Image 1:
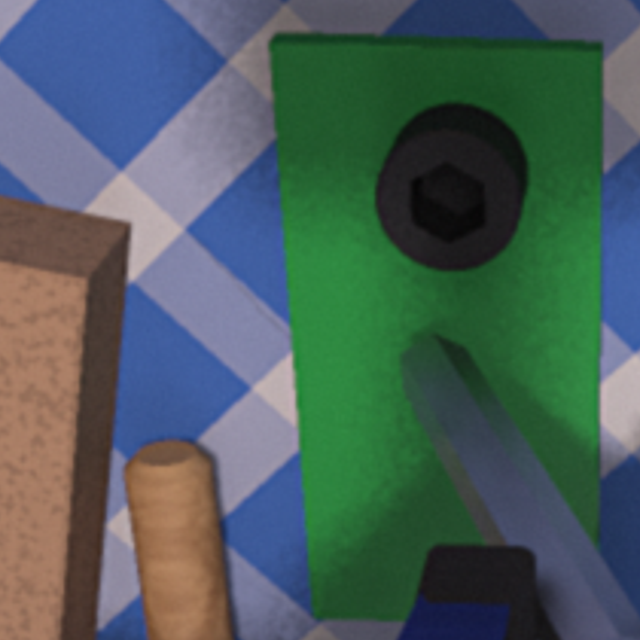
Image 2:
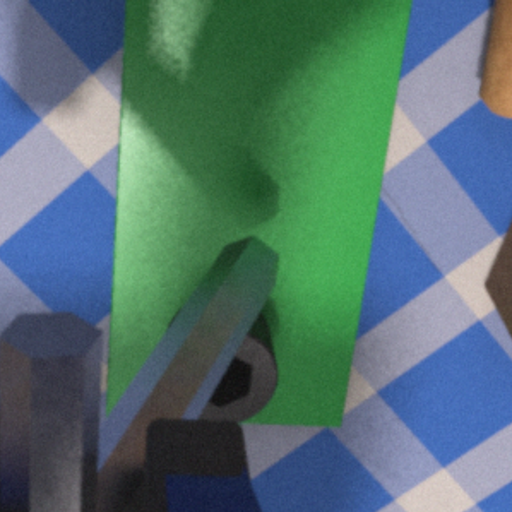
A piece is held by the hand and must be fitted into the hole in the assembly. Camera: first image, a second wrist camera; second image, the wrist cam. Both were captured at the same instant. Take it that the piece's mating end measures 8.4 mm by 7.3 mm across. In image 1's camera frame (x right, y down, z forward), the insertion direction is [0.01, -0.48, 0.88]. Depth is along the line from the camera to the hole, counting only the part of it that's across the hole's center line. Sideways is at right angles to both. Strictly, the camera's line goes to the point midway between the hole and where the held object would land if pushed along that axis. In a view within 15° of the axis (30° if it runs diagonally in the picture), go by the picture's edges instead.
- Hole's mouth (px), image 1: x=447, y=203
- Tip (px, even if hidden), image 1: x=432, y=366
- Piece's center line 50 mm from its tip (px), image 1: x=554, y=571
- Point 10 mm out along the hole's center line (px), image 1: x=436, y=234
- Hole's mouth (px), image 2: x=222, y=379
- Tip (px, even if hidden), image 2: x=251, y=262
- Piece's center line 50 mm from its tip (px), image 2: x=130, y=454
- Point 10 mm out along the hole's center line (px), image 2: x=227, y=415
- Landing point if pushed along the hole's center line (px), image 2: x=251, y=259
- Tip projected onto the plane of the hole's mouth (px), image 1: x=434, y=361
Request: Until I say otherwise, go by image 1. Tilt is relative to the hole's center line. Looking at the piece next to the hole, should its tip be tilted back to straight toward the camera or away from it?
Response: Its tip should be tilted back toward the camera.
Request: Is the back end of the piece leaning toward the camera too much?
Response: Yes
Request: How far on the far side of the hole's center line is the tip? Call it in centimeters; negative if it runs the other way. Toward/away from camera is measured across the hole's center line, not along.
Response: 1.82
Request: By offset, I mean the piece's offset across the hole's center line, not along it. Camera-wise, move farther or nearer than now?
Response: Nearer
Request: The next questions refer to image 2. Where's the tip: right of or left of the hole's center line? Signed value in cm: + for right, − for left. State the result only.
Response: 0.65
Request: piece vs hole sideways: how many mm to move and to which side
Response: 6.5 mm, left
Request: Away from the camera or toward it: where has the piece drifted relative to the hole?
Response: Toward it
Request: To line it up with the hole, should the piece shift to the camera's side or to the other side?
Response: the other side
